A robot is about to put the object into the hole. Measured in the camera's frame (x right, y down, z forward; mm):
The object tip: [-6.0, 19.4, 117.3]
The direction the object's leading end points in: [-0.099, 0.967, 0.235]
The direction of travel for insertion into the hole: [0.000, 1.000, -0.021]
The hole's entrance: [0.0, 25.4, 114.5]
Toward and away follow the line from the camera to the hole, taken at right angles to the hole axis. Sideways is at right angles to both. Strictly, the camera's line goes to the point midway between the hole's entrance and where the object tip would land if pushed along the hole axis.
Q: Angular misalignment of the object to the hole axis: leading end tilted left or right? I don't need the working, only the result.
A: Left
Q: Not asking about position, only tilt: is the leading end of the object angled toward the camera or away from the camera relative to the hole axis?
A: Away
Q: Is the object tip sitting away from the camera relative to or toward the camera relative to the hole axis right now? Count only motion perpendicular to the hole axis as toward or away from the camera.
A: Away
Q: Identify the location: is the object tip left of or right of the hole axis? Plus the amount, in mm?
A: 6.0 mm left
